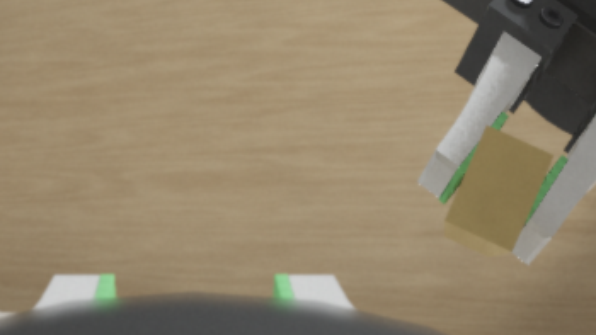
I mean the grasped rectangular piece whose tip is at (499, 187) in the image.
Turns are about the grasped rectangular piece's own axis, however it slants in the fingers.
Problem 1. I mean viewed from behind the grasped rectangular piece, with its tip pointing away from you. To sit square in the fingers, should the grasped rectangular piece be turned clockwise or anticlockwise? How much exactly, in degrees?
Anticlockwise, 12°
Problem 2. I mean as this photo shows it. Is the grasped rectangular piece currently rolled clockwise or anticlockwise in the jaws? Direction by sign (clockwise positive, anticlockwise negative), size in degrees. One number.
-12
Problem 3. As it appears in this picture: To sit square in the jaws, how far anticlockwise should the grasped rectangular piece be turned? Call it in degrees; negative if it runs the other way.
-12
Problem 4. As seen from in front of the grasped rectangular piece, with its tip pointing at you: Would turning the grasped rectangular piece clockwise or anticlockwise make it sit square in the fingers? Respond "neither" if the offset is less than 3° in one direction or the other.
Clockwise
